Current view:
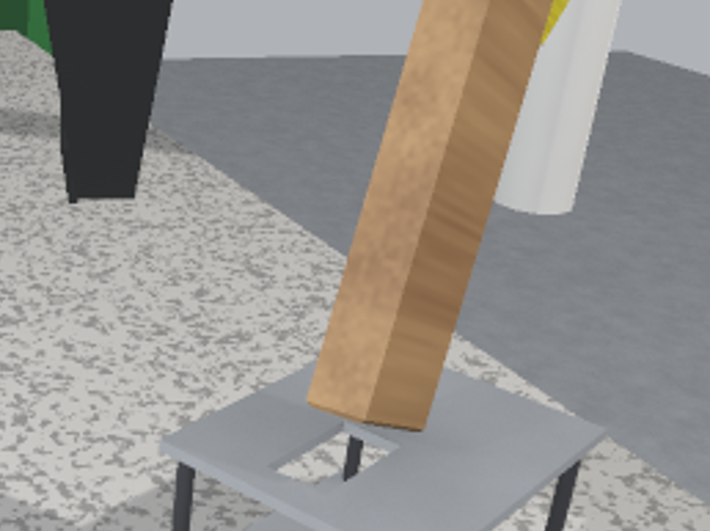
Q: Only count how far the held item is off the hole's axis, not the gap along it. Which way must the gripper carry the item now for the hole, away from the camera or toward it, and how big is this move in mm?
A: Toward the camera, 2.4 mm.
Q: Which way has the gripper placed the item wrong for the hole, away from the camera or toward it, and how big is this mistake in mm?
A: Away from the camera, 2.4 mm.
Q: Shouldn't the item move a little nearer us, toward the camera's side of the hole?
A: Yes
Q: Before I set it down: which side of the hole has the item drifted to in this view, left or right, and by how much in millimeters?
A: Right, 6.1 millimeters
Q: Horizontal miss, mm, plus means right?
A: 6.1 mm
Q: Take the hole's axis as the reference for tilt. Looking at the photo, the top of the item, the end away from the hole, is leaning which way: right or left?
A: right
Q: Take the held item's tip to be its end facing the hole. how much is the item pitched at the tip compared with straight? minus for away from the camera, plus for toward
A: +24°
